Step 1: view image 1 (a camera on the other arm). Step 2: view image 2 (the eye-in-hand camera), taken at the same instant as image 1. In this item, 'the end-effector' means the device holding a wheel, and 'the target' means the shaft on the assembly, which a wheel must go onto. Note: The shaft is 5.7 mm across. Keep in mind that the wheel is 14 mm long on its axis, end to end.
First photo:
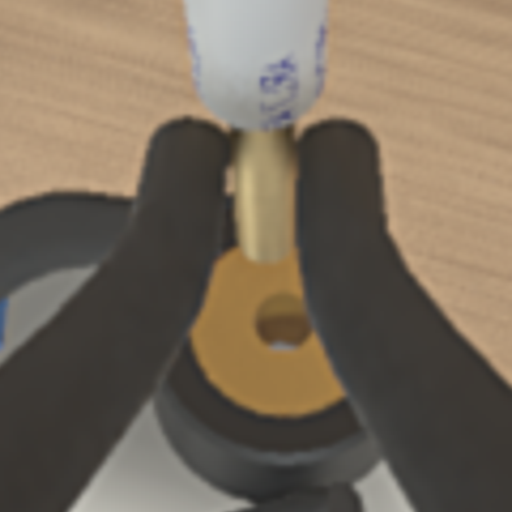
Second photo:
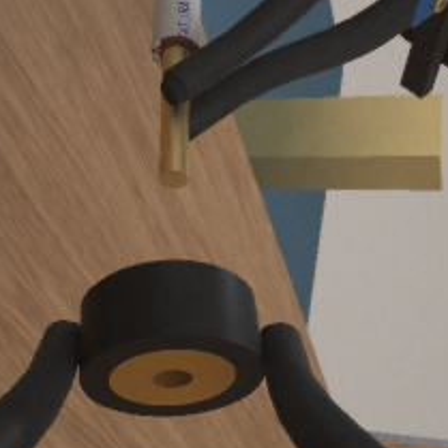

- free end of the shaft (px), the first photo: [266, 234]
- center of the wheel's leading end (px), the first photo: [284, 321]
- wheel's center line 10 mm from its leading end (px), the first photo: [281, 358]
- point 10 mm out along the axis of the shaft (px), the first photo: [268, 272]
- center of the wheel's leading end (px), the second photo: [167, 304]
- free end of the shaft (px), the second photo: [173, 179]
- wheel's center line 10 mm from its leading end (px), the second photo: [171, 357]
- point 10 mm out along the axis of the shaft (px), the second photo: [172, 223]
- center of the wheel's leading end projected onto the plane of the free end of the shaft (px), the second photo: [170, 184]
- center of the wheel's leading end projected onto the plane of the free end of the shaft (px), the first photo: [281, 227]

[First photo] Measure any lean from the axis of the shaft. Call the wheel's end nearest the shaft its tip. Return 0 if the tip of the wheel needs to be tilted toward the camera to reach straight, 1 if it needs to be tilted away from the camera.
0

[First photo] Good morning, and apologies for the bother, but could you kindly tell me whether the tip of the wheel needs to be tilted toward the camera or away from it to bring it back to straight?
Toward

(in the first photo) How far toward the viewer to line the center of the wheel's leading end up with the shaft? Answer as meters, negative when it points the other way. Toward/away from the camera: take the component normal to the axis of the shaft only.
0.0006

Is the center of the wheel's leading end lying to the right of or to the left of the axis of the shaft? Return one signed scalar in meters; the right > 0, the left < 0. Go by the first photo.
0.0015

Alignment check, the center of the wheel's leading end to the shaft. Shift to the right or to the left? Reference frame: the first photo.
left

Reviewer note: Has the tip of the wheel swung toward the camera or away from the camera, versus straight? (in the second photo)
The tip has swung 3° away from the camera.

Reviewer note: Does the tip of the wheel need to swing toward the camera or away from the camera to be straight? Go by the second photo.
The tip needs to swing 3° toward the camera.
